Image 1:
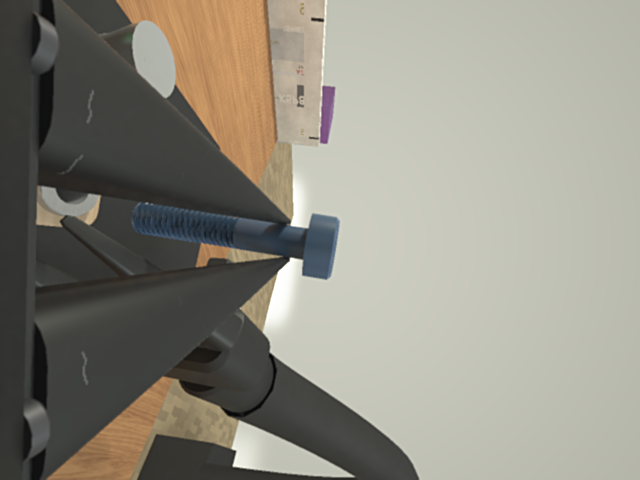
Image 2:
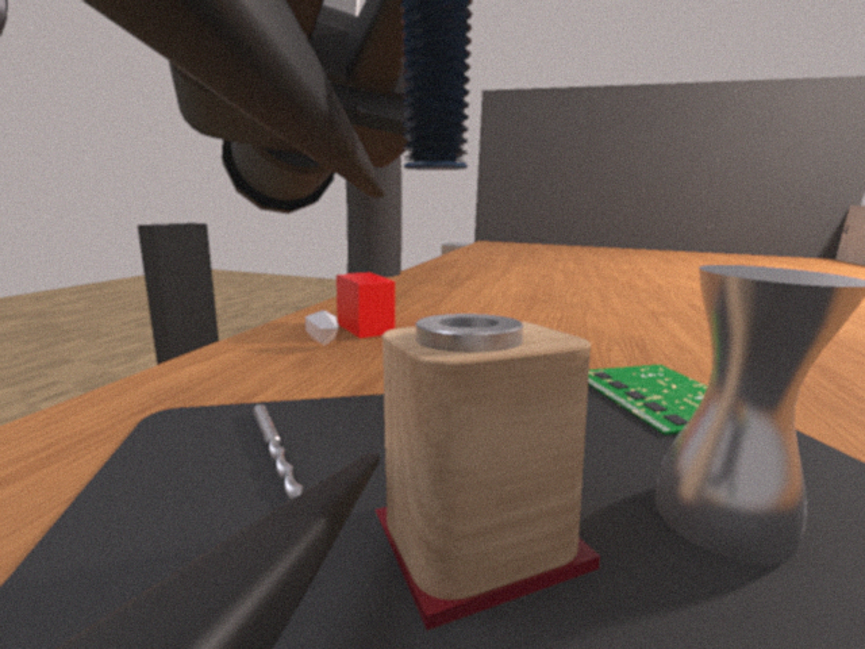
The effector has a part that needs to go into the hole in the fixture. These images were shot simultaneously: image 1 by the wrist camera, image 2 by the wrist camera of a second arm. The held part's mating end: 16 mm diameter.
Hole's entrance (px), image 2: [469, 322]
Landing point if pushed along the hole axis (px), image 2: [436, 325]

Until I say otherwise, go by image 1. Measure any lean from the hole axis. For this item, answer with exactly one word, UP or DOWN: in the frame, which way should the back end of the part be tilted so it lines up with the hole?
UP

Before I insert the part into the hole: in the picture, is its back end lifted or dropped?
Dropped
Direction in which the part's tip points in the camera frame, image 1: [-0.99, -0.16, 0.02]
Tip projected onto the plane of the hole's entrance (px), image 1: [73, 208]
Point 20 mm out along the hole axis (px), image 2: [469, 246]
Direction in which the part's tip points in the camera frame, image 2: [0.00, 0.96, 0.29]

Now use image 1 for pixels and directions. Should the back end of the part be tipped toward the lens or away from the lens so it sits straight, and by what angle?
Toward the lens, 6°

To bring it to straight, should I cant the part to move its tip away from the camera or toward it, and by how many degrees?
Tip away from the camera, 6°
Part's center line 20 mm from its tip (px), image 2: [436, 75]
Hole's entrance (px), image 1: [73, 188]
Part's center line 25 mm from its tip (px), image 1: [192, 225]
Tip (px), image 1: [141, 217]
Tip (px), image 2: [435, 169]
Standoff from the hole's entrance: 38.3 mm

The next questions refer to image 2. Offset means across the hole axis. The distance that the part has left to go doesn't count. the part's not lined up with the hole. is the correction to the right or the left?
to the right
